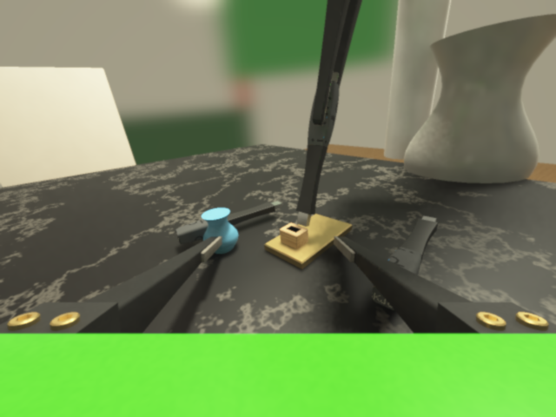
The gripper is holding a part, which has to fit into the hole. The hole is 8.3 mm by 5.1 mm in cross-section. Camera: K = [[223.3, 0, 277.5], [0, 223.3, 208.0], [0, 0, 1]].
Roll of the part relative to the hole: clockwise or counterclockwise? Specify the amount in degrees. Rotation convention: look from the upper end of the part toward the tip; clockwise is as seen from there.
Unclear from this view: somewhere between 33 deg clockwise and 9 deg counterclockwise. I'd look again from closer, or from another side.
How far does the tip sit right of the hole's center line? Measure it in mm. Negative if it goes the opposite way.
6.2
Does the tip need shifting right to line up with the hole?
no
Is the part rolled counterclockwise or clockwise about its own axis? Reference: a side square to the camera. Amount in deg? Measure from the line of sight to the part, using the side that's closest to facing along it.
Unclear from this view: somewhere between 38 deg clockwise and 4 deg counterclockwise. I'd look again from closer, or from another side.
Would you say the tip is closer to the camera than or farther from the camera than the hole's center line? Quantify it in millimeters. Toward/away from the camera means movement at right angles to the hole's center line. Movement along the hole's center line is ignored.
3.0 mm farther
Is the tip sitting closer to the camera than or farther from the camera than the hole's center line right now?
farther
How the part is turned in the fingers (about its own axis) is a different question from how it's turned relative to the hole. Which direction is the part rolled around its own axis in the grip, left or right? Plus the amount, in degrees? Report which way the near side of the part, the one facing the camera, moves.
Hard to tell from this view: probably between 46 deg left and 4 deg left. I'd look again from closer, or from another side.
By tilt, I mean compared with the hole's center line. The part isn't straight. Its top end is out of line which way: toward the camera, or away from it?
away
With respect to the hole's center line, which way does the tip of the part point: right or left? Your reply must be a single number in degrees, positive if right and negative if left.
-13
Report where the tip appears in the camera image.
(302, 225)
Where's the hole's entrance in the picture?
(293, 228)
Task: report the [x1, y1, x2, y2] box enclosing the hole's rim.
[286, 225, 301, 232]
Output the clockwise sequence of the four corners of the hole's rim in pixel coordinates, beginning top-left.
(286, 228), (291, 225), (301, 229), (295, 232)
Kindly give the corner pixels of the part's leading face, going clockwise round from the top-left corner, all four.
(296, 223), (300, 223), (309, 226), (305, 226)
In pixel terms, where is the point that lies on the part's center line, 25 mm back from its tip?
(309, 187)
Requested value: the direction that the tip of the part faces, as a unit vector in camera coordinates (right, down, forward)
[-0.16, 0.97, 0.16]
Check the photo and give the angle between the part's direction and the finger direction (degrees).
0
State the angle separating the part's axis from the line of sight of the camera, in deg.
78
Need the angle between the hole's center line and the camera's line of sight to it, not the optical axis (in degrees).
61
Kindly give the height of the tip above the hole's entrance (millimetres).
0.9
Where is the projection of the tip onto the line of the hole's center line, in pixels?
(293, 227)
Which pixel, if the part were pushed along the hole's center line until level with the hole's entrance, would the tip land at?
(302, 226)
